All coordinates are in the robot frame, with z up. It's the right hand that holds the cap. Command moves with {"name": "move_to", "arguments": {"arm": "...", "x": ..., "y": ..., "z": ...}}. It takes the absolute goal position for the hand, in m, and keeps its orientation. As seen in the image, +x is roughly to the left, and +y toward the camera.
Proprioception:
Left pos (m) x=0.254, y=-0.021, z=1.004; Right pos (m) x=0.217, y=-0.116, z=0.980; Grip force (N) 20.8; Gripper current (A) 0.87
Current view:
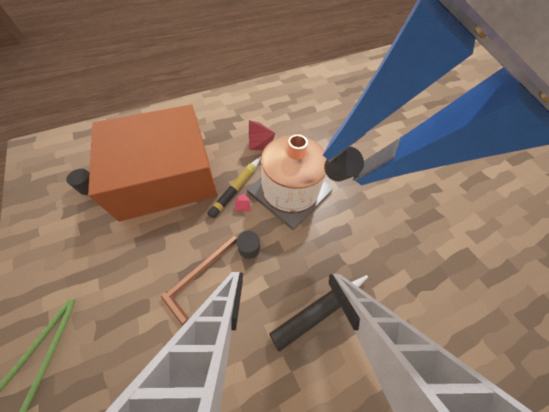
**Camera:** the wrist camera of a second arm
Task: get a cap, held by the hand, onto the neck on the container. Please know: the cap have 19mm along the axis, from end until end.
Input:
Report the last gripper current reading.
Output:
0.87 A

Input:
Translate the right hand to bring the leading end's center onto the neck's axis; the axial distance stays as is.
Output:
{"name": "move_to", "arguments": {"arm": "right", "x": 0.249, "y": -0.146, "z": 0.980}}
